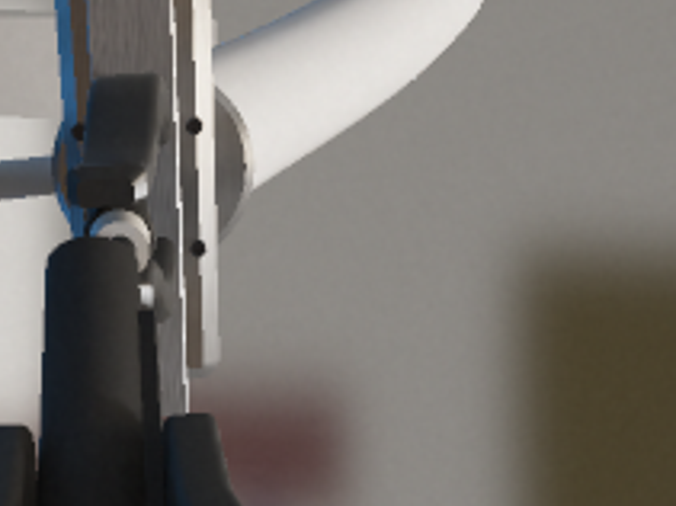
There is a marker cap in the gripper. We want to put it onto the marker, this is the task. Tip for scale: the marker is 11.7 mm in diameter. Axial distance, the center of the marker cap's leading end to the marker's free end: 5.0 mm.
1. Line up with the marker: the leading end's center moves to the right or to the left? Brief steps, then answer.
Leading end at [92, 265], marker at [120, 260]
Gap along the axis ≈ 5.0 mm
Pushed straight on, it lands at [93, 259]
Its miss has a component of 27.5 px to the left
Scale that way ≈ 5.92 px/mm
Offset = 27.5 / 5.92 = 4.6 mm
Answer: right
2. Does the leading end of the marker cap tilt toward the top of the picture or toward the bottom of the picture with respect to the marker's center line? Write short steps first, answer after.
Leading end at [92, 265]
30 mm back along its center line: [93, 426]
If it were straight, that would be at [88, 311]
The difference has a component of 130.3 px toward the bottom of the picture
At about 6.95 px/mm, that's 130.3 / 6.95 = 18.7 mm
Its rear end leans asin(18.7 / 30) = 39° that way, so its leading end points toward the top of the picture
Answer: up
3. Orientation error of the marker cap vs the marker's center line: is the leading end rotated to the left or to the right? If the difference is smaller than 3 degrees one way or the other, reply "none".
none
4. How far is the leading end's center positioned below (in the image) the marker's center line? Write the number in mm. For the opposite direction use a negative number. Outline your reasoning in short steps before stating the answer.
Leading end at [92, 265], marker at [120, 260]
Gap along the axis ≈ 5.0 mm
Pushed straight on, it lands at [93, 259]
Its miss has a component of 0.7 px toward the top of the picture
Scale that way ≈ 5.83 px/mm
Offset = 0.7 / 5.83 = 0.1 mm
Answer: -0.1
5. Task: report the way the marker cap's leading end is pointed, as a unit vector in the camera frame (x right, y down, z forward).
[-0.03, -0.82, 0.58]
